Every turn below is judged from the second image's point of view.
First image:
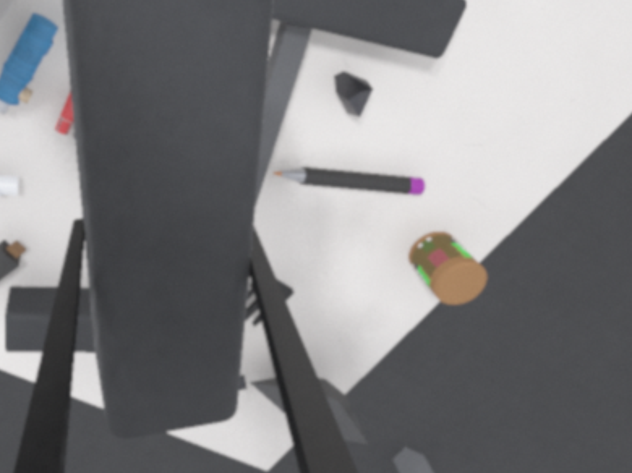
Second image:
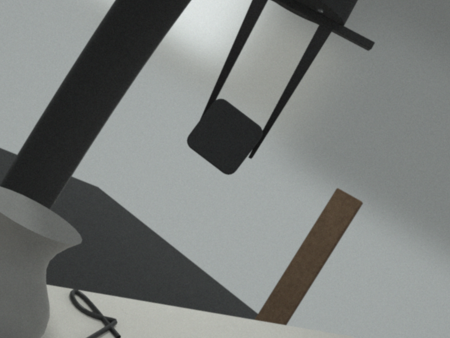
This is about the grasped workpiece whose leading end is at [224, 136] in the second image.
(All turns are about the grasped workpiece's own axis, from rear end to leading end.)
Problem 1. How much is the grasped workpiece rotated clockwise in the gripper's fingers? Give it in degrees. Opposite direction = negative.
9
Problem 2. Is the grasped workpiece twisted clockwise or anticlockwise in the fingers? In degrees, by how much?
clockwise, 9°
